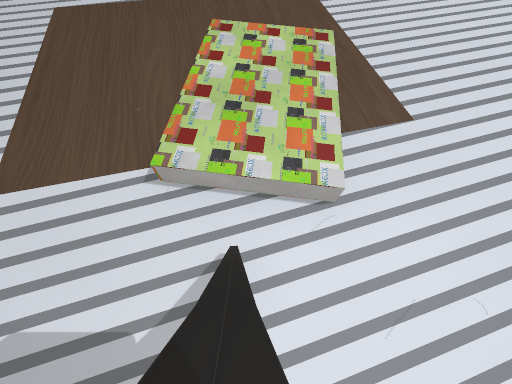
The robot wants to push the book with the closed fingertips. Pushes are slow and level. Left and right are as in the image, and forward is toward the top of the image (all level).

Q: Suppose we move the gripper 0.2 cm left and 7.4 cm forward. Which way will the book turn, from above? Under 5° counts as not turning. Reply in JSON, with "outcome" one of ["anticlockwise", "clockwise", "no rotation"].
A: {"outcome": "no rotation"}
